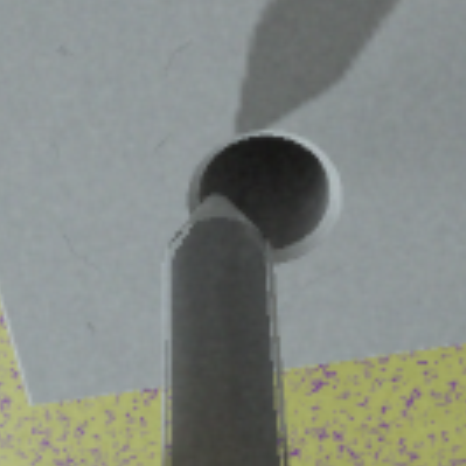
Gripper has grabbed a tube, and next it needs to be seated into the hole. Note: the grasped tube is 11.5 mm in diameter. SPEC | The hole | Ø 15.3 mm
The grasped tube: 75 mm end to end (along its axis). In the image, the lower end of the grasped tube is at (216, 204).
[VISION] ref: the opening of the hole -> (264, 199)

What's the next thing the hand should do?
Swing the tube's back end 6.4° nearer to the camera, pivoting on its tip. Move the tube 5.5 mm to the right and 3.2 mm further from the camera. Then guide it straight in.
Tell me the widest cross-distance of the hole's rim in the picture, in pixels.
132 px
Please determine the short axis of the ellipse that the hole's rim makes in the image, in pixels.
115 px
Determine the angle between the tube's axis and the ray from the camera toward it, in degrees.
35.4°
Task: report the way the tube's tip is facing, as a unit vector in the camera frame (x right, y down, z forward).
[0.02, -0.60, 0.80]
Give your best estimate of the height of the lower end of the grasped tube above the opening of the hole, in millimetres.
6.2 mm
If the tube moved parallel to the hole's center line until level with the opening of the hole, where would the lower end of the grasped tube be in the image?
(215, 178)
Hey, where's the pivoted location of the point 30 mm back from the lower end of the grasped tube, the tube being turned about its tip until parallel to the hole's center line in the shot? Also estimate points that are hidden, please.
(221, 359)
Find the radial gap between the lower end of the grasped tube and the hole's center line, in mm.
6.3 mm
